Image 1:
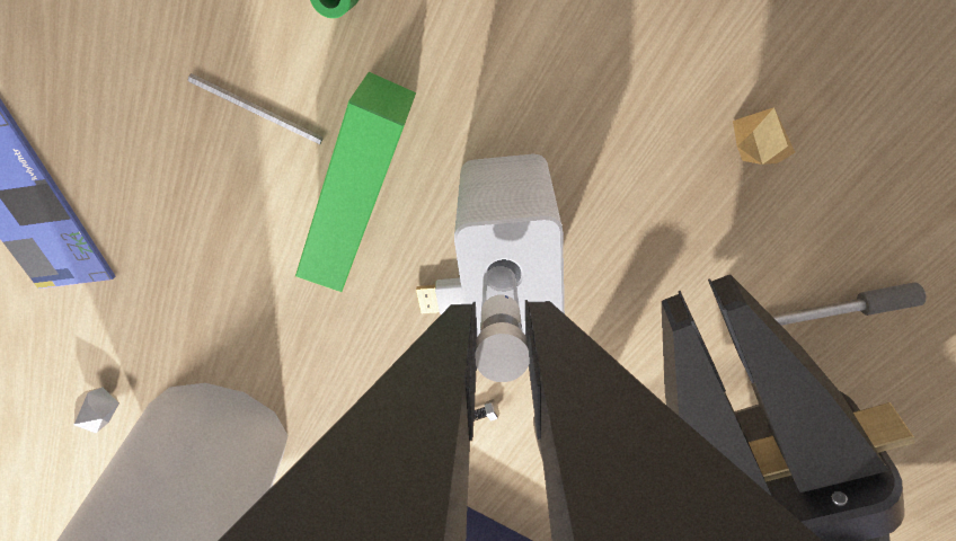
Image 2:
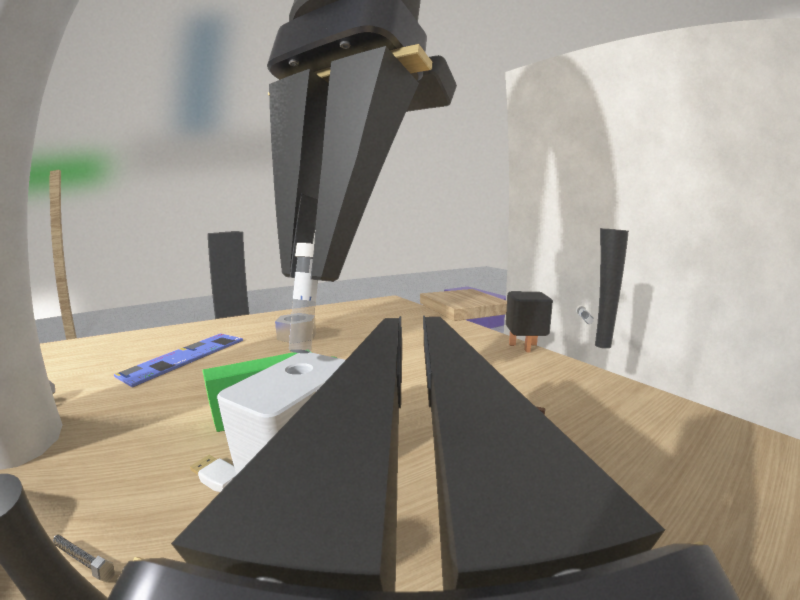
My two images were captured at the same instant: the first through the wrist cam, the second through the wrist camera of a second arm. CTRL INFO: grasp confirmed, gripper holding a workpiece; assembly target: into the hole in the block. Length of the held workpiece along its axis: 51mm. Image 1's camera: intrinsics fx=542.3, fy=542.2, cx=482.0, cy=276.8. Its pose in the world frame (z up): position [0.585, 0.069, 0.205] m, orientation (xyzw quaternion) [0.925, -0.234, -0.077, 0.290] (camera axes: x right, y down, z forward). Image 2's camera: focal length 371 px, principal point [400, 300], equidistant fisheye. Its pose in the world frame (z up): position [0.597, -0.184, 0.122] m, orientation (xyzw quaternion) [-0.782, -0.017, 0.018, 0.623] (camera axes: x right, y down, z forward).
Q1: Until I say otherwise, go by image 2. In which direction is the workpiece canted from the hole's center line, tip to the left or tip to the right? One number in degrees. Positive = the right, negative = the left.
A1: -10
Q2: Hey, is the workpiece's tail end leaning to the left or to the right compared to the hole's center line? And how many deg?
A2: 10° right
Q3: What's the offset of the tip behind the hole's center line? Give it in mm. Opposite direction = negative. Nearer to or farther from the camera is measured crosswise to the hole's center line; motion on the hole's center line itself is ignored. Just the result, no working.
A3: 3
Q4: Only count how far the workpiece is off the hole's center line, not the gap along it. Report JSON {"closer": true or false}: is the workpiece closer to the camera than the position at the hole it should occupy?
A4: {"closer": false}
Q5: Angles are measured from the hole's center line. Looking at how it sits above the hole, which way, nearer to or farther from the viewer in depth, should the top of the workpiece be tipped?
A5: Toward the viewer
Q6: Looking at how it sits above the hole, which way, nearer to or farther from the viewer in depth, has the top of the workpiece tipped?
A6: Away from the viewer
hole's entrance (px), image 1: [503, 275]
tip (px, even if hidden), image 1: [499, 280]
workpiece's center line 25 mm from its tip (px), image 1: [500, 312]
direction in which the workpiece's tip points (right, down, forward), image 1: [0.02, -0.36, 0.93]
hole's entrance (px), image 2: [298, 368]
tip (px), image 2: [299, 351]
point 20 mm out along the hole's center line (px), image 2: [295, 328]
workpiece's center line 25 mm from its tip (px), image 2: [304, 299]
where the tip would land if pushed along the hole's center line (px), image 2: [301, 365]
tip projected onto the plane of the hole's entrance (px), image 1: [499, 267]
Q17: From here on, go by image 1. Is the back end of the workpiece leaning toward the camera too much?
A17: Yes
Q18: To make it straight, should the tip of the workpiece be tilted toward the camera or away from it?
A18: The tip should be tilted 14° toward the camera.
